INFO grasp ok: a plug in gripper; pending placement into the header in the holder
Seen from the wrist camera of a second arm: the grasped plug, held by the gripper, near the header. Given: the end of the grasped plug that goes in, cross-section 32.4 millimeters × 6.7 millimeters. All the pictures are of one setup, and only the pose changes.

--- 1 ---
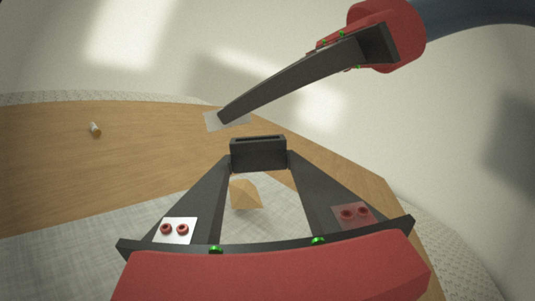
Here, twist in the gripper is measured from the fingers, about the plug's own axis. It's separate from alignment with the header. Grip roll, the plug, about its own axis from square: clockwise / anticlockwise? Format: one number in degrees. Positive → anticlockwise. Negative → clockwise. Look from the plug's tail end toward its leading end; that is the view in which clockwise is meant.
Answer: 19

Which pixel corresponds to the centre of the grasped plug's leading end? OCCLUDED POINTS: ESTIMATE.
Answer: (229, 126)

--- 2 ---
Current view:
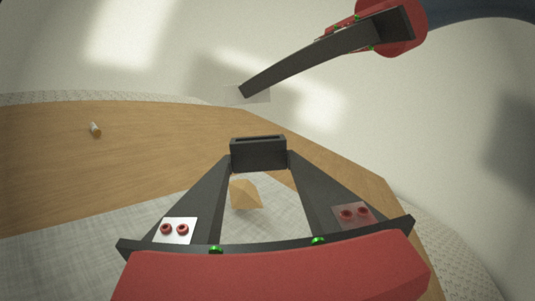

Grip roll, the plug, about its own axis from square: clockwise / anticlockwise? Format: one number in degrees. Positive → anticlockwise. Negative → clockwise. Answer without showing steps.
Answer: 0

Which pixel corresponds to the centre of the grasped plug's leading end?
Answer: (247, 103)

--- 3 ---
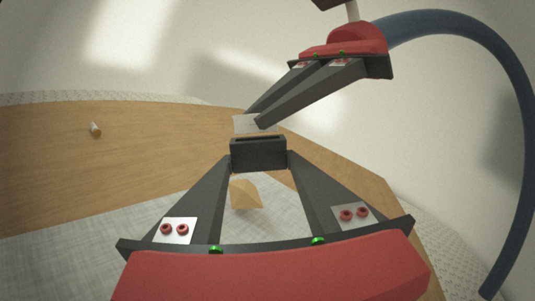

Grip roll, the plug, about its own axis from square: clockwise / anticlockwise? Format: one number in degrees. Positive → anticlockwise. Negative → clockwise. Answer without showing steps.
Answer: -29

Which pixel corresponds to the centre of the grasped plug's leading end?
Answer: (256, 132)

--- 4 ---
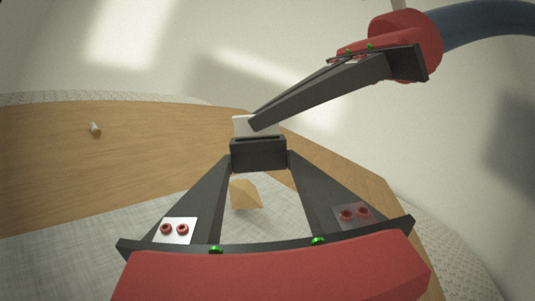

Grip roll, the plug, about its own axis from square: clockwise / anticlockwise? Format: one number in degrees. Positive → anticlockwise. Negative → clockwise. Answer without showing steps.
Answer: 0

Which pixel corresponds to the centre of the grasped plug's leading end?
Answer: (257, 134)

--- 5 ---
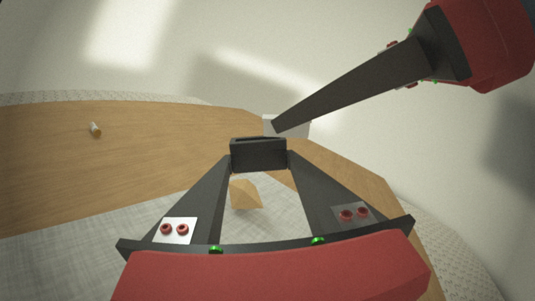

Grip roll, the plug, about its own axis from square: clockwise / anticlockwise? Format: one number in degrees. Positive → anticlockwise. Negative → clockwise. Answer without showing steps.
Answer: 30

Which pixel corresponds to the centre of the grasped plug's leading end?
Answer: (285, 135)

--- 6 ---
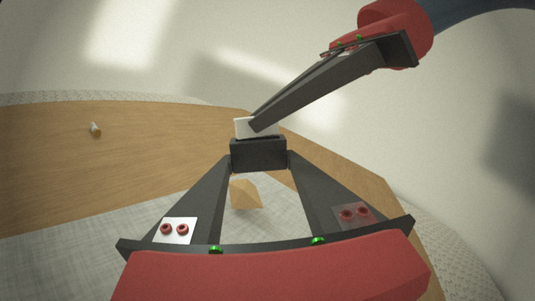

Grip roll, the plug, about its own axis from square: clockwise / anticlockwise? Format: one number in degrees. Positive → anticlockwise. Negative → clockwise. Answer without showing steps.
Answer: 20

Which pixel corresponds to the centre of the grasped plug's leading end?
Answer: (257, 135)

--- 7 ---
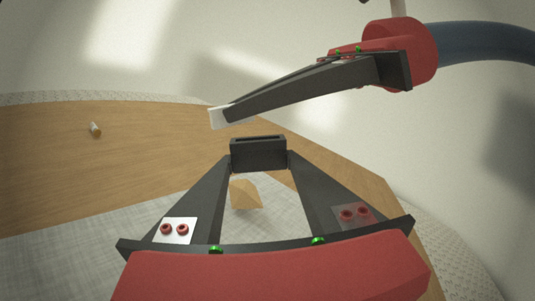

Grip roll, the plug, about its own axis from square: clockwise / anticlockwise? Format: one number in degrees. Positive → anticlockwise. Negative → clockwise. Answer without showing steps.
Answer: 29

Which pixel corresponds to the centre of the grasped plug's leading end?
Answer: (233, 124)

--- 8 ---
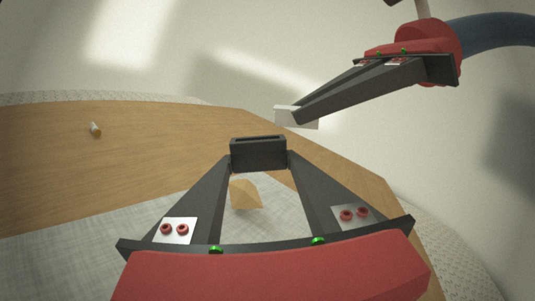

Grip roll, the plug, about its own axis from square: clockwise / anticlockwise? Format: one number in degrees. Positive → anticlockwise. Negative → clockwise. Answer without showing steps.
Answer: -19

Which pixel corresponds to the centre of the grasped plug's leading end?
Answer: (296, 126)
